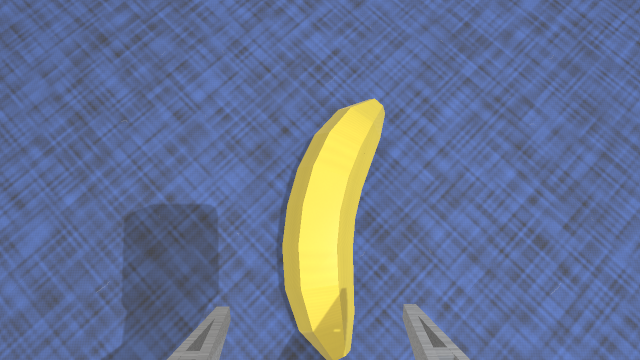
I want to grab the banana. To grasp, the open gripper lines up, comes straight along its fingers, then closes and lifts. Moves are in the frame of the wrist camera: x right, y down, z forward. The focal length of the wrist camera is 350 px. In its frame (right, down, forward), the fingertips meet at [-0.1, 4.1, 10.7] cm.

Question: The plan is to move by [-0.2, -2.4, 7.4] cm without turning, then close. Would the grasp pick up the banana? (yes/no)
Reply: yes

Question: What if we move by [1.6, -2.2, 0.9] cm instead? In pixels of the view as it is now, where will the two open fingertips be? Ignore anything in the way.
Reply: [286, 236] and [445, 234]

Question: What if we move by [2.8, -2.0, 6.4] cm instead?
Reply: [321, 223] and [429, 222]

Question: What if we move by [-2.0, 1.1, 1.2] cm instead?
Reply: [179, 331] and [335, 329]

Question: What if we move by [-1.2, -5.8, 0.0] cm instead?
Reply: [191, 122] and [364, 121]

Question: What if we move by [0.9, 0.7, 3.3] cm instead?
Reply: [273, 298] and [406, 297]

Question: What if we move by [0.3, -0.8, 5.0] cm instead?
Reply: [264, 251] and [382, 250]
